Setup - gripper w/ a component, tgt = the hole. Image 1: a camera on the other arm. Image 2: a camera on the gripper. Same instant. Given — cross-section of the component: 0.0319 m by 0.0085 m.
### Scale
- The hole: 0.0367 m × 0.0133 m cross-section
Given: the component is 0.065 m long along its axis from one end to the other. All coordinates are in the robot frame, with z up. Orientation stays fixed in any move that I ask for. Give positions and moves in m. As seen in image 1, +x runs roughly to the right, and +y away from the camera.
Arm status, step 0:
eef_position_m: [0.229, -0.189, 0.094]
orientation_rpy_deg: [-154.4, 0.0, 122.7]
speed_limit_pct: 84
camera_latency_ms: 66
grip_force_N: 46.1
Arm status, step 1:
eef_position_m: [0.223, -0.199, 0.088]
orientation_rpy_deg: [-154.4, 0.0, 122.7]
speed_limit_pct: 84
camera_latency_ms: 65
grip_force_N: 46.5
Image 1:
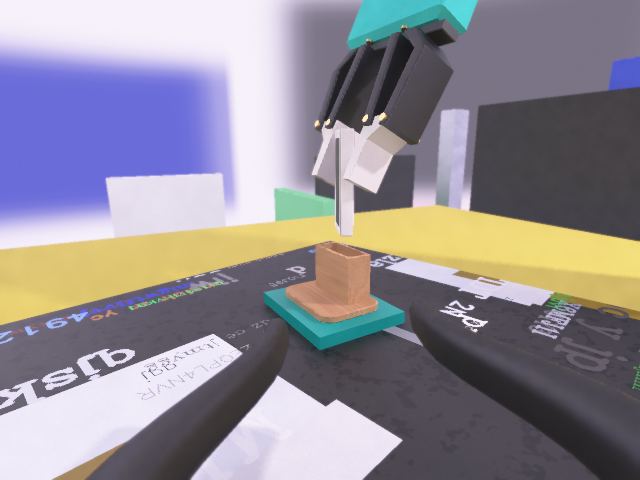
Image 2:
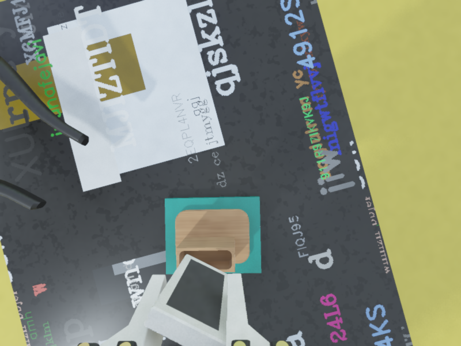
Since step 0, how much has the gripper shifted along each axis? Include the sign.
[-0.006, -0.010, -0.006]
